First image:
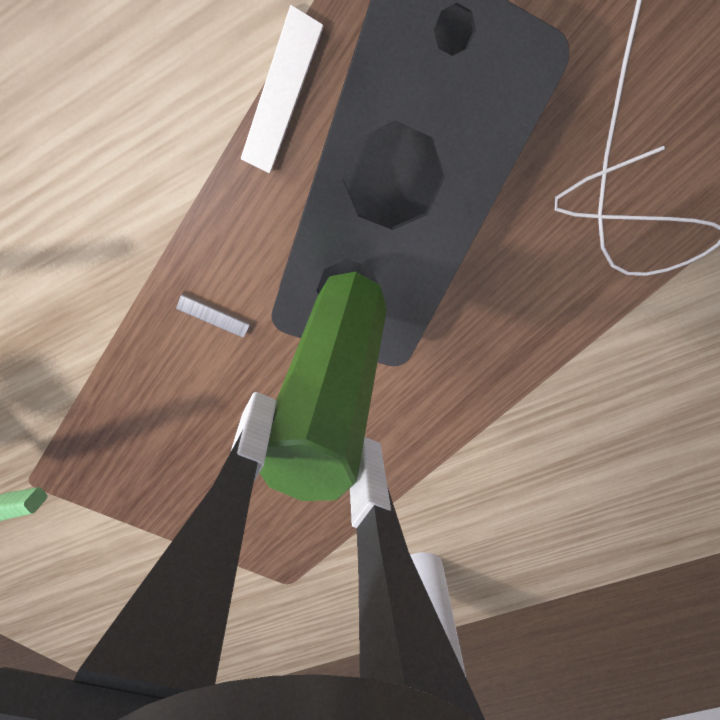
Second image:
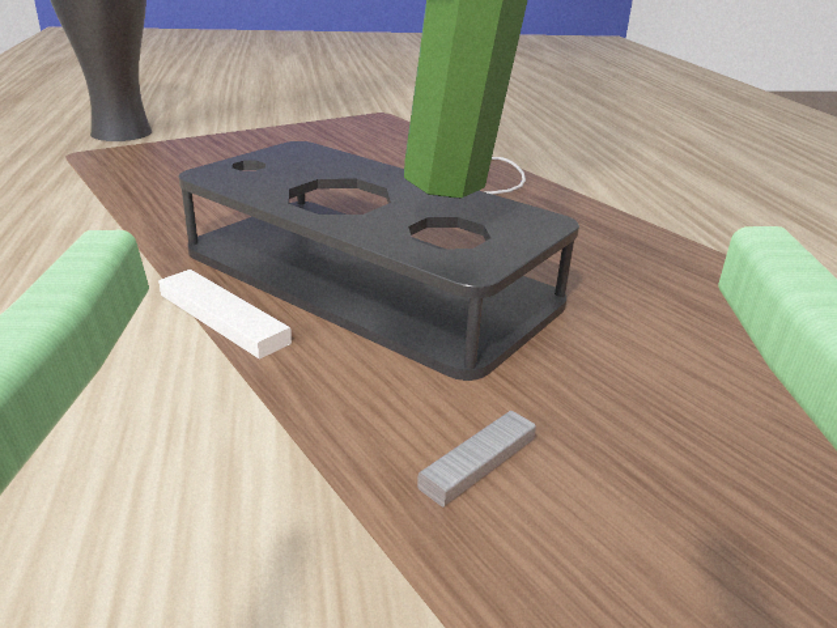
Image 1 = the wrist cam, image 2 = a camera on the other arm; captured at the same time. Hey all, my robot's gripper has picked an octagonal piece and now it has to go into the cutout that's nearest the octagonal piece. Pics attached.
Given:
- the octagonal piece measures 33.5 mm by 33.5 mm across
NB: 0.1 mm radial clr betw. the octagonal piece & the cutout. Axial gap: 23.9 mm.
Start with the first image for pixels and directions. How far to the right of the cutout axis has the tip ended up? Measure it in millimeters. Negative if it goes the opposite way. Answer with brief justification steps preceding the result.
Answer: Tip at [352, 301], cutout at [348, 289]
Gap along the axis ≈ 23.9 mm
Pushed straight in, it lands at [351, 282]
Its miss has a component of 3.6 px to the right
Scale that way ≈ 1.77 px/mm
Offset = 3.6 / 1.77 = 2.0 mm
=> 2.0
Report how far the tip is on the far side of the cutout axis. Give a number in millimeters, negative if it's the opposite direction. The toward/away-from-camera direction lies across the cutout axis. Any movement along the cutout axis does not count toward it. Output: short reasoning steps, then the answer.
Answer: The first image: tip at [352, 301], cutout at [348, 289]
The second image: tip at [443, 176], cutout at [449, 232]
Let g be the gap along the axis, d the offset away from the first image's camera, and s the offset to the right in the first image
s ≈ 2.0 mm
In the first image it looks 5.7 mm out along the axis: 0.4 g + 0.92 d - 0.01 s = 5.7
In the second image it looks 23.0 mm out along the axis: 0.92 g - 0.07 d + 0.39 s = 23.0
Solving: g = 23.8 mm, d = -4.1 mm
=> -4.1
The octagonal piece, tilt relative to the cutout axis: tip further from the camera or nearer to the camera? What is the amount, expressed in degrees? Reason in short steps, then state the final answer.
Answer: Tip at [352, 301]
50 mm back along its center line: [334, 364]
If it were straight, that would be at [355, 351]
The difference has a component of 13.5 px further from the camera
At about 1.97 px/mm, that's 13.5 / 1.97 = 6.9 mm
Its rear end leans asin(6.9 / 50) = 8° that way, so its tip points nearer to the camera
=> Nearer, 8°
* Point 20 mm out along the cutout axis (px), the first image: [348, 305]
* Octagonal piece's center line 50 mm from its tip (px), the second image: [465, 59]
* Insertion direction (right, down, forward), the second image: [-0.04, 0.87, 0.49]
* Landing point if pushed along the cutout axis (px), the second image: [440, 229]
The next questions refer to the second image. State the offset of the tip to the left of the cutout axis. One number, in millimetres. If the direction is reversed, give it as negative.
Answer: 3.8
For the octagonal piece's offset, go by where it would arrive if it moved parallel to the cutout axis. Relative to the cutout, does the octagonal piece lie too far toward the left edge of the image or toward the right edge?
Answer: It lies too far toward the left edge.
